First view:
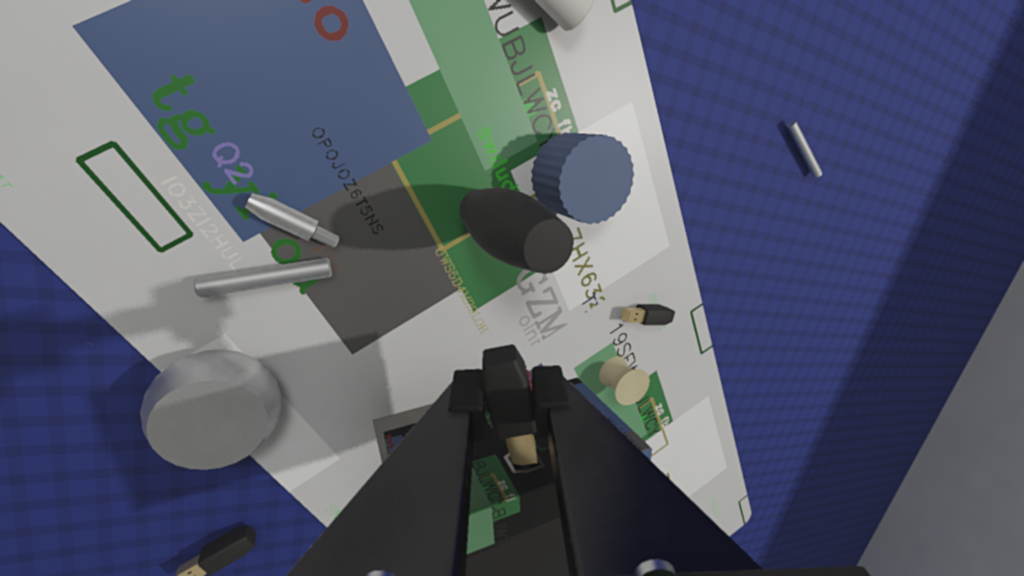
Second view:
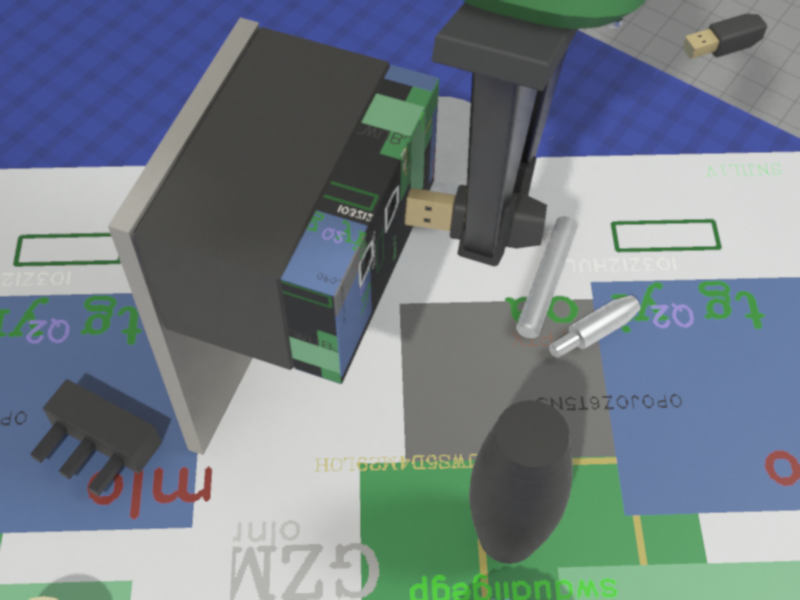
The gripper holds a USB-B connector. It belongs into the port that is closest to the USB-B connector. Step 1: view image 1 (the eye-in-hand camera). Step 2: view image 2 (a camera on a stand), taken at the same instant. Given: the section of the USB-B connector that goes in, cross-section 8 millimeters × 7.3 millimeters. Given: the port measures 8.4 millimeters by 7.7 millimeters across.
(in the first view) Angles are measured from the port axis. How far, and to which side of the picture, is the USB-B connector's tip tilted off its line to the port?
8.9° to the right
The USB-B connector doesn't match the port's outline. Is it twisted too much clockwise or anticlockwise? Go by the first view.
clockwise
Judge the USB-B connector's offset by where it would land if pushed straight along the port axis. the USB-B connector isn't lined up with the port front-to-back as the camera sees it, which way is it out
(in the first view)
forward, toward the camera
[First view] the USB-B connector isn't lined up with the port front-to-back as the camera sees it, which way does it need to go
back, away from the camera
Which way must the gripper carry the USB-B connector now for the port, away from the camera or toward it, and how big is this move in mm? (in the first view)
Away from the camera, 3 mm.
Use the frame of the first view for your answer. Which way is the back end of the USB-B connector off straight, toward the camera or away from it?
Toward the camera, by 3.7°.
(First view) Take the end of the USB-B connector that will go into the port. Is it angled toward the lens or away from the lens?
Away from the lens
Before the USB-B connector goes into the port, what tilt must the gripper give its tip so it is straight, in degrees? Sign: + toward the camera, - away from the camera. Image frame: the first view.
+3.7°
